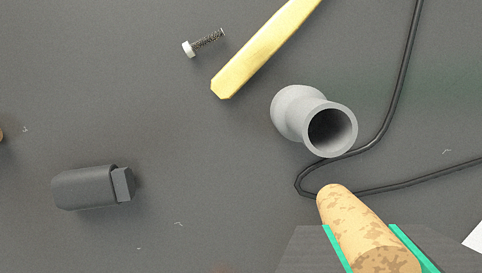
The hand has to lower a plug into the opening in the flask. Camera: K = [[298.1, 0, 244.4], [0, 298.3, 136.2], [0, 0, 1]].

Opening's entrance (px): [330, 130]
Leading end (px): [333, 199]
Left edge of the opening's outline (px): [307, 130]
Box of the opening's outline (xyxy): [307, 108, 352, 152]
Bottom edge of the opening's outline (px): [328, 152]
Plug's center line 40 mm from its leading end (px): [377, 268]
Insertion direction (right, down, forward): [-0.02, -0.19, 0.98]
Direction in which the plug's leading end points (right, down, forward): [0.00, -0.24, 0.97]
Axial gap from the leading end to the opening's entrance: 7 mm
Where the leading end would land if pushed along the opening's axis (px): [327, 192]
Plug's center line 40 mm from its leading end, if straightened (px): [381, 261]
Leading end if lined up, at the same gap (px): [336, 134]
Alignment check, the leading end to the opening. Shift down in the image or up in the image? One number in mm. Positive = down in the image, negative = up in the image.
-26
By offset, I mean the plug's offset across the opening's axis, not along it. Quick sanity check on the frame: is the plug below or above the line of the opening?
Below
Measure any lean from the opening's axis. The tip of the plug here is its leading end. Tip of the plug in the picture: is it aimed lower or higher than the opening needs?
higher
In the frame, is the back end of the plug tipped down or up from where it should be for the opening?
down
